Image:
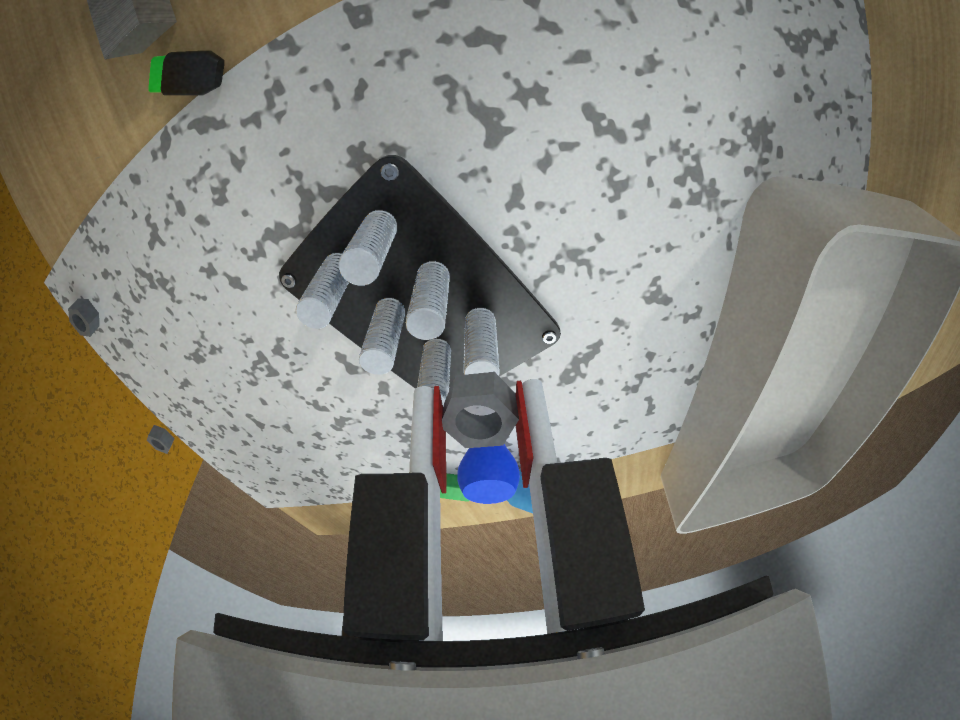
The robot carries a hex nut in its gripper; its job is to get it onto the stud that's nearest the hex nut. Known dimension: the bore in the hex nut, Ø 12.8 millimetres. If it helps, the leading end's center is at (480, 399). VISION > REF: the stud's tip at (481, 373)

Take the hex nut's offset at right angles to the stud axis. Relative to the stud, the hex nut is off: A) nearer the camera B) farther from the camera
A
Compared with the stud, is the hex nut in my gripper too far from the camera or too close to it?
It's too close to the camera.
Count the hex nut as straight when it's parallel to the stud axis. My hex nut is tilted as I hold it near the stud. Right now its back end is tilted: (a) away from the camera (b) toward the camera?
b
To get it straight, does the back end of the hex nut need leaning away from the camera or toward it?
Away from the camera
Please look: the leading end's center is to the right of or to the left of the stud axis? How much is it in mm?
0 mm
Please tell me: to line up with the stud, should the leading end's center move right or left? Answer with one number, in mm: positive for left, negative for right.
0
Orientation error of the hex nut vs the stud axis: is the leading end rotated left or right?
Right
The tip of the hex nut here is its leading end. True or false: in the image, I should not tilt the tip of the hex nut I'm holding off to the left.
False
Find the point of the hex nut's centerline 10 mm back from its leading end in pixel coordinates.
(478, 422)
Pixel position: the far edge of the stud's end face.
(481, 385)
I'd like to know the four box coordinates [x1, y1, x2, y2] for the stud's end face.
[463, 360, 499, 385]
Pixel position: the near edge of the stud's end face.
(481, 360)
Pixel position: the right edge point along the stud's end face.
(499, 373)
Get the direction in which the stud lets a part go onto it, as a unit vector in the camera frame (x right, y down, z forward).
[-0.01, -0.67, 0.74]
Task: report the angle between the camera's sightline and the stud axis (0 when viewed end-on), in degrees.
45°
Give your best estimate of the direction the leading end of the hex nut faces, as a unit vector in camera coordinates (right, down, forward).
[0.06, -0.56, 0.83]
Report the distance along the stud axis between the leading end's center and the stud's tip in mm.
14 mm
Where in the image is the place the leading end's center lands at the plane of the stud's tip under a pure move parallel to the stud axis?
(480, 366)
